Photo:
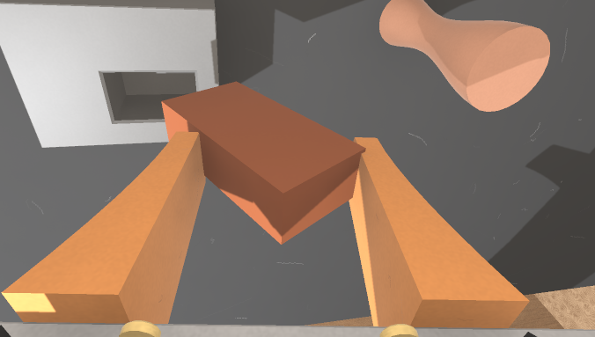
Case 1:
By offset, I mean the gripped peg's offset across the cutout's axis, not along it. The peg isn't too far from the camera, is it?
No, it isn't.

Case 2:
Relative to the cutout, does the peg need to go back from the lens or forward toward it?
Back from the lens, 7.0 mm.

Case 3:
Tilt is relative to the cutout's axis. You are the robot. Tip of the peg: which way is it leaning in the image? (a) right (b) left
b

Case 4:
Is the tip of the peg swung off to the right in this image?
No.
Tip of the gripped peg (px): [203, 111]
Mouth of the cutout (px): [153, 97]
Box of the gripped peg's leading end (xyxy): [161, 81, 238, 143]
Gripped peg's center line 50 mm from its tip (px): [301, 177]
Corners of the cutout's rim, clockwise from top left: [101, 73], [194, 72], [198, 118], [114, 121]
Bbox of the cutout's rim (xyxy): [101, 72, 198, 121]
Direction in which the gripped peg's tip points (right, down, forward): [-0.67, -0.43, 0.60]
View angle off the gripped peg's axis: 36.9 degrees
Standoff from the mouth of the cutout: 1.81 cm
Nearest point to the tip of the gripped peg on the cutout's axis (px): [147, 119]
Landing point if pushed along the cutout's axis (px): [204, 91]
